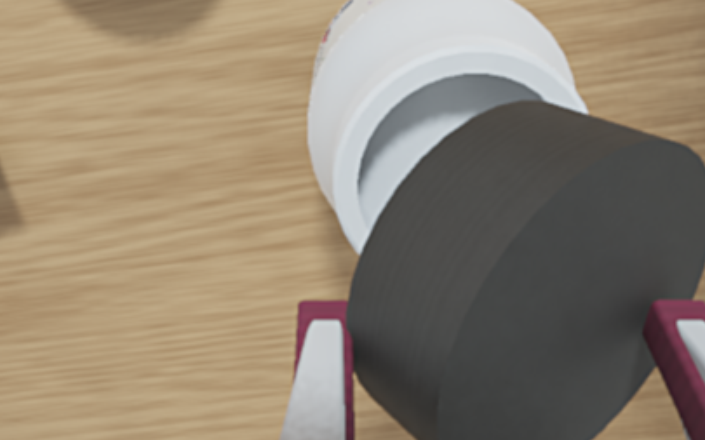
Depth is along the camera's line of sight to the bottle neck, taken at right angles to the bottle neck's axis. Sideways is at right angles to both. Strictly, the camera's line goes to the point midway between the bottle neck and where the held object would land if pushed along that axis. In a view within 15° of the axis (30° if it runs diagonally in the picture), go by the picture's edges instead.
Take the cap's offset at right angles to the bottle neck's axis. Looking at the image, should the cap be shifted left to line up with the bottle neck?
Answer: No

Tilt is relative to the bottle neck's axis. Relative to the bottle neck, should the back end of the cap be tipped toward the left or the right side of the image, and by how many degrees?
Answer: Toward the left side, 28.2 degrees

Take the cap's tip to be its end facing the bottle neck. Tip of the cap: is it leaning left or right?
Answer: Left.

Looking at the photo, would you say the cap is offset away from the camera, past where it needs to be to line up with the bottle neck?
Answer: Yes

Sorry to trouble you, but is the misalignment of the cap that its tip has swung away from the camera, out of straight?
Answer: No
